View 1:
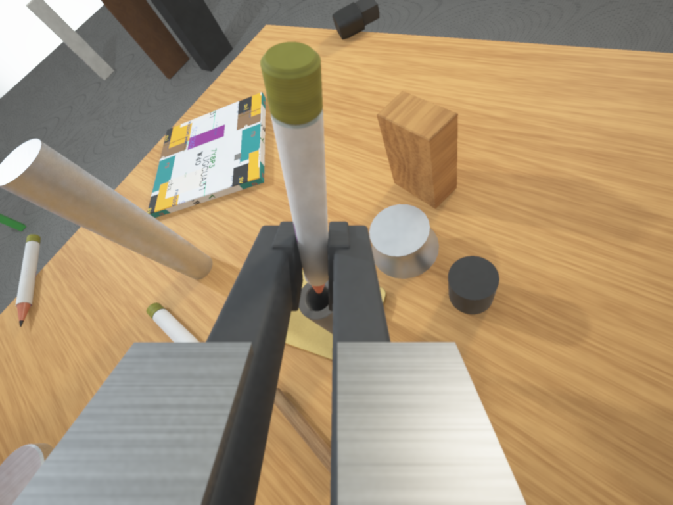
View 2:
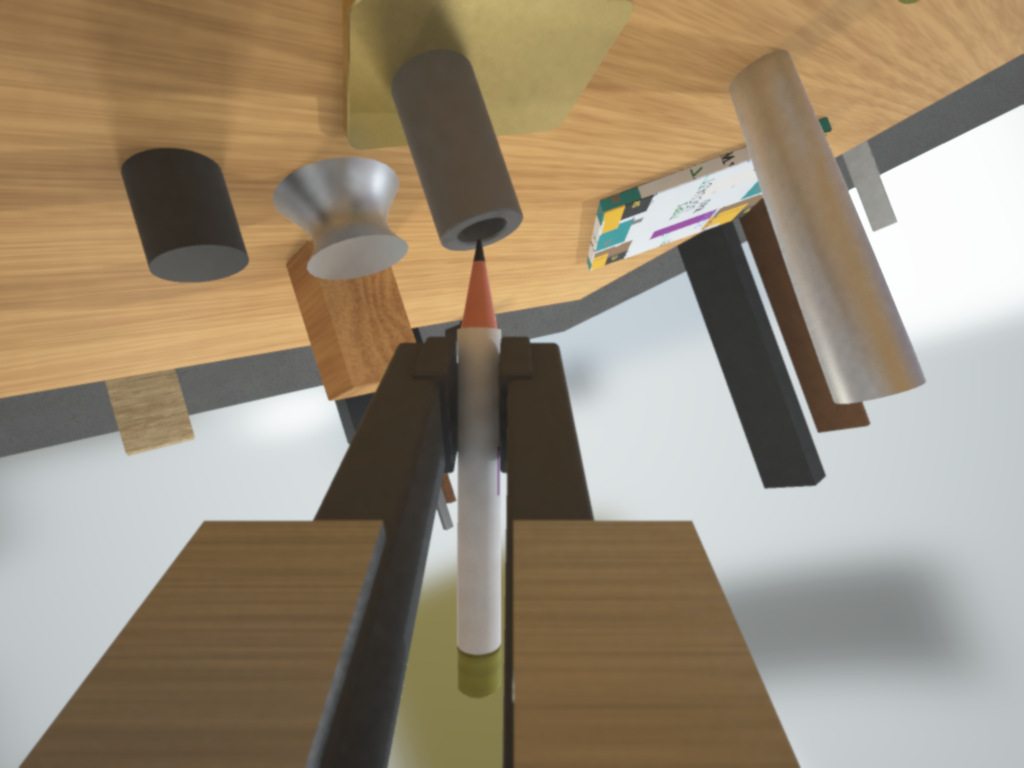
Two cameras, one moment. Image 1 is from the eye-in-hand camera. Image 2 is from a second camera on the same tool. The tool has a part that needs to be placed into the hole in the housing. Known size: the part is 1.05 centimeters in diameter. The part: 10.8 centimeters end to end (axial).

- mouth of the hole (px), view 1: (317, 297)
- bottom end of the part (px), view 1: (319, 294)
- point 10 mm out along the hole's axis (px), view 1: (309, 290)
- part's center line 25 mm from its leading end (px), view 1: (316, 270)
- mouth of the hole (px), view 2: (482, 232)
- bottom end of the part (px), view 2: (479, 240)
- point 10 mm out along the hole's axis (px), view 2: (495, 271)
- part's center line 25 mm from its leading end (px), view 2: (479, 343)
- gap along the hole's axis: 1.2 mm
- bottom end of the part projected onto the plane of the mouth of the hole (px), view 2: (477, 235)
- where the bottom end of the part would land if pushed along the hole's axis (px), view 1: (320, 295)

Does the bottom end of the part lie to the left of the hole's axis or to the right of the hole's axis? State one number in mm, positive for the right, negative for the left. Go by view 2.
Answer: -1.4

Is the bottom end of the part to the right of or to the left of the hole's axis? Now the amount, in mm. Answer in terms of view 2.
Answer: 1.4 mm left

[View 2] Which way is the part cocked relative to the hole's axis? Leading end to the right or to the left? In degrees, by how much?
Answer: 19 deg right

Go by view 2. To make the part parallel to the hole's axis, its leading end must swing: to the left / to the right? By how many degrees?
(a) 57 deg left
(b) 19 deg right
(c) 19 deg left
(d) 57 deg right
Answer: c

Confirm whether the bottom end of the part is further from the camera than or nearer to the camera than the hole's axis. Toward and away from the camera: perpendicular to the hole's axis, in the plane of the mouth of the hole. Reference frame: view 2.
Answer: further

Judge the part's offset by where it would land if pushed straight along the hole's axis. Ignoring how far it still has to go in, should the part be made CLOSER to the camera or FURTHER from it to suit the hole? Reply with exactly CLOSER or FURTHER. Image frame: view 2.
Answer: CLOSER

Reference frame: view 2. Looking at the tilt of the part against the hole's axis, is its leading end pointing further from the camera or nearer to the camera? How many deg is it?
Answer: 2 deg nearer

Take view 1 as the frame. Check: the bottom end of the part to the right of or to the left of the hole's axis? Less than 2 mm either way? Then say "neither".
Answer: neither

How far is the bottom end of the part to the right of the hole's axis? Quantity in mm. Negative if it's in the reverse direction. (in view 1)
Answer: 1.3
